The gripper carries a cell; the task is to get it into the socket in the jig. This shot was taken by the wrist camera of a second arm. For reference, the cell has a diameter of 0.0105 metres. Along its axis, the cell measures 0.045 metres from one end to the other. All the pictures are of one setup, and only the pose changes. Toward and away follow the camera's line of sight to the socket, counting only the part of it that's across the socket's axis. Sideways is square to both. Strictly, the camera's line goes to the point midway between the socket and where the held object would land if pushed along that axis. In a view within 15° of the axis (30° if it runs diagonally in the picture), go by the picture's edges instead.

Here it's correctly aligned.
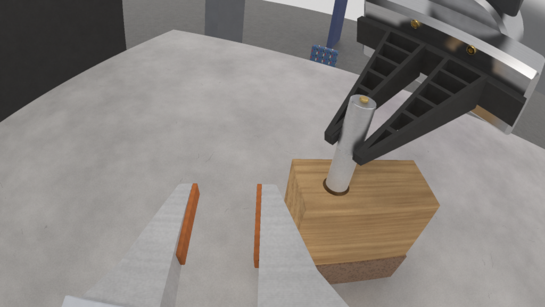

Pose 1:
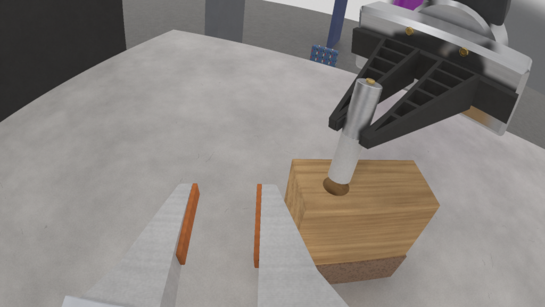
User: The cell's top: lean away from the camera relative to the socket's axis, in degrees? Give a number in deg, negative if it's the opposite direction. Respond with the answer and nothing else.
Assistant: 10
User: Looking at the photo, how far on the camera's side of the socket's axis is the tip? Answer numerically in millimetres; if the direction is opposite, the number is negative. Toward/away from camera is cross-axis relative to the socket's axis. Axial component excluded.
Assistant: 2.3
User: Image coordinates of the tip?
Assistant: (338, 177)
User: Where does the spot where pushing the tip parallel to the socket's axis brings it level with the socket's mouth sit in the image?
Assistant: (334, 189)
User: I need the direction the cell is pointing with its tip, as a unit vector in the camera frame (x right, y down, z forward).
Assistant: [-0.18, 0.85, 0.50]

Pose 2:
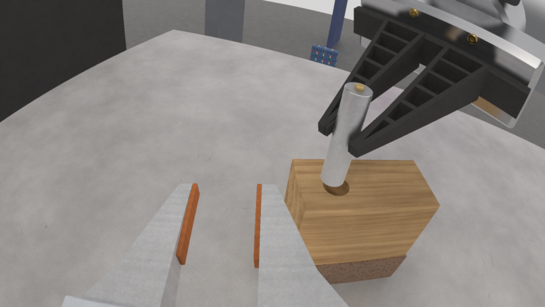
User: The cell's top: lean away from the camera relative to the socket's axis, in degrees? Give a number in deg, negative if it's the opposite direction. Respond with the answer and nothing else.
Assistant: 0
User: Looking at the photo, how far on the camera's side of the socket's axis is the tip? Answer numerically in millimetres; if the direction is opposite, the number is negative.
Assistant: 4.7
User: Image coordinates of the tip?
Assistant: (331, 178)
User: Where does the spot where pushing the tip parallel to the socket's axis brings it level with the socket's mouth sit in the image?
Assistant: (328, 190)
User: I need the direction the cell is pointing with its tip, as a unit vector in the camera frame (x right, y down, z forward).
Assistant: [-0.11, 0.77, 0.63]
